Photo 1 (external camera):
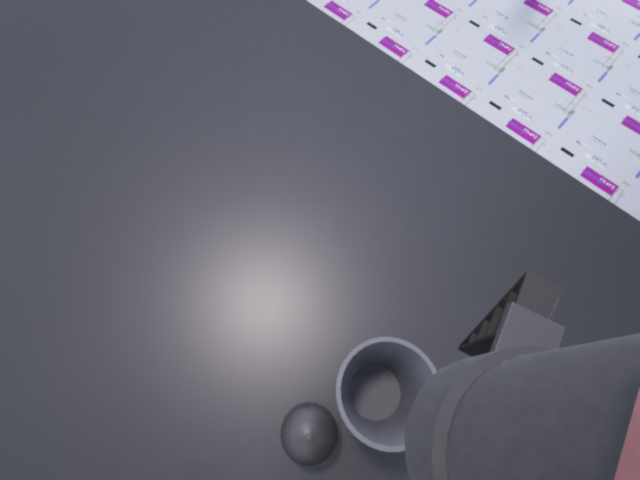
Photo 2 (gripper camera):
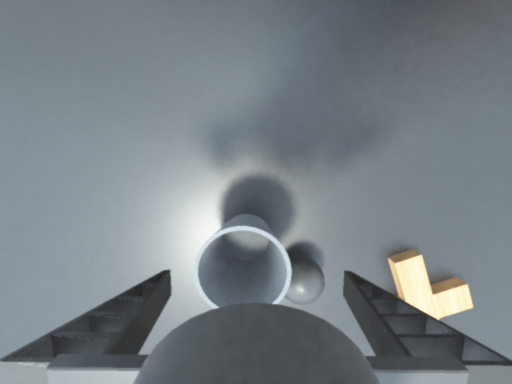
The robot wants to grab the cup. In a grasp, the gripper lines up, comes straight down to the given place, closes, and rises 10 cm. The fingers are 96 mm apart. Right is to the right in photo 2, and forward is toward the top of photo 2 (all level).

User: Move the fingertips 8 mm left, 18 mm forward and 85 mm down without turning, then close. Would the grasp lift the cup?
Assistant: No

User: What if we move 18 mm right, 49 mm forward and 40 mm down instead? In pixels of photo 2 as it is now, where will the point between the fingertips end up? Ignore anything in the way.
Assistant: (283, 184)

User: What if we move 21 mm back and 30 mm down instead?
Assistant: (257, 289)

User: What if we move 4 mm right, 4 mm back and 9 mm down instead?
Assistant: (263, 280)

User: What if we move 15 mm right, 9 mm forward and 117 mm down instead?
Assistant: (272, 214)

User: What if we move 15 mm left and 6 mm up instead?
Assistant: (228, 288)

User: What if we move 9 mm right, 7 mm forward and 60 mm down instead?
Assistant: (268, 236)

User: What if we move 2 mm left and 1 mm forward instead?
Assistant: (253, 281)
